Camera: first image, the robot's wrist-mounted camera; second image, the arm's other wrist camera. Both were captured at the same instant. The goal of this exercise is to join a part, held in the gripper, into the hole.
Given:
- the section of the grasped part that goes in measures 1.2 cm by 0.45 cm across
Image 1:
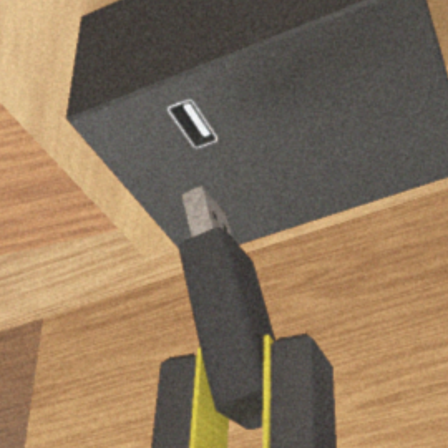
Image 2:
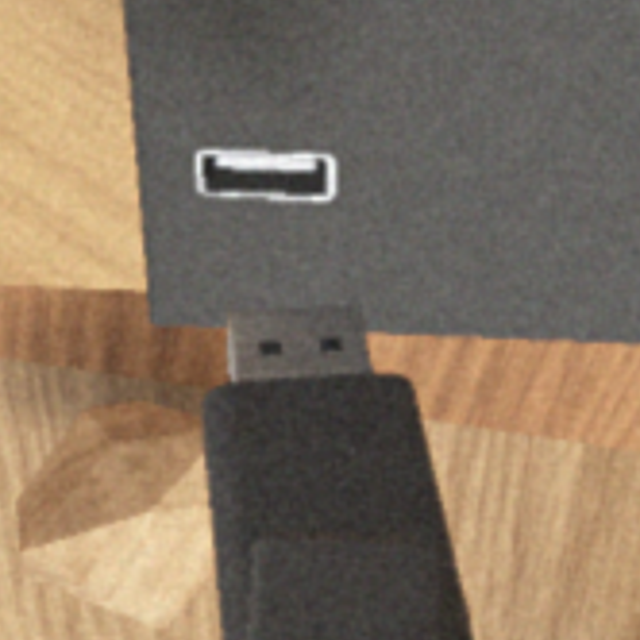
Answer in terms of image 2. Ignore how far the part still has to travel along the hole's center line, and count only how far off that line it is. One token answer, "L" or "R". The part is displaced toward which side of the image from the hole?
R

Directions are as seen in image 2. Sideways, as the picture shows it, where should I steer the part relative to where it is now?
Further left

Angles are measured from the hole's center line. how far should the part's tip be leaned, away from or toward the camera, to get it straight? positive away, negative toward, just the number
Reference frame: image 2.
-8°

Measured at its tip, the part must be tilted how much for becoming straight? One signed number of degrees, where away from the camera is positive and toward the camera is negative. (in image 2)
-8°

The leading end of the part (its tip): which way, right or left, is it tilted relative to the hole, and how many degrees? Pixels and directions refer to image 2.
Left, 9°

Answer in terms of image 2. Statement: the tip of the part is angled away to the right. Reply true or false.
false

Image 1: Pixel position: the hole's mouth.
(193, 124)

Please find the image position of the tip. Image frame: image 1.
(204, 203)

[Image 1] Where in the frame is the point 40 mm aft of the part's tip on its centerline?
(251, 389)

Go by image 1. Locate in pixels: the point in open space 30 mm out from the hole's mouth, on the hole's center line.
(195, 232)

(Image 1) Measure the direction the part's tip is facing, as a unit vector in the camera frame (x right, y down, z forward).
[-0.25, -0.80, 0.55]

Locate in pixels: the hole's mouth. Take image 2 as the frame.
(265, 175)

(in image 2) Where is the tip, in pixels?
(292, 323)

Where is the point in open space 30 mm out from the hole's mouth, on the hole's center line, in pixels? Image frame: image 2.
(243, 410)

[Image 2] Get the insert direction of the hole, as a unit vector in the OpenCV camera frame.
[0.02, -0.72, 0.69]

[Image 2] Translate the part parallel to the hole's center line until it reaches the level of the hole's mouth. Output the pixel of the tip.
(303, 174)

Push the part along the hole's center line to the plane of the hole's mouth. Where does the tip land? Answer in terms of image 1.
(202, 135)
